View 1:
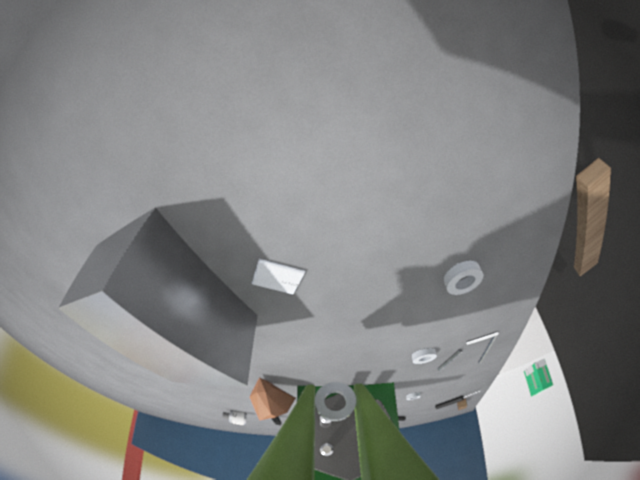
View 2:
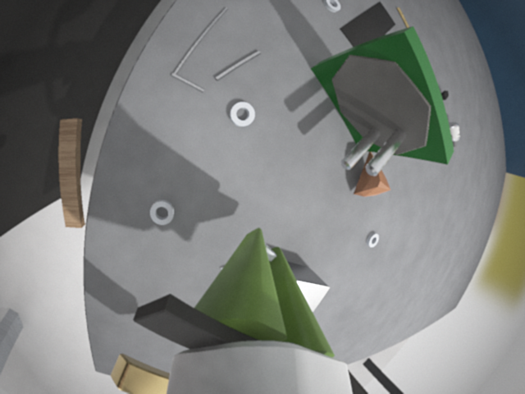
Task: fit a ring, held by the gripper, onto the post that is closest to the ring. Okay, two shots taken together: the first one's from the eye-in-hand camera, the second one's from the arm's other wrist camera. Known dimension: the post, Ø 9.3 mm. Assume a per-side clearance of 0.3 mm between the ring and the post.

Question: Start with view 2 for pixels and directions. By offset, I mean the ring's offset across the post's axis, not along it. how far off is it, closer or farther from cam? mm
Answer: closer, 4.3 mm
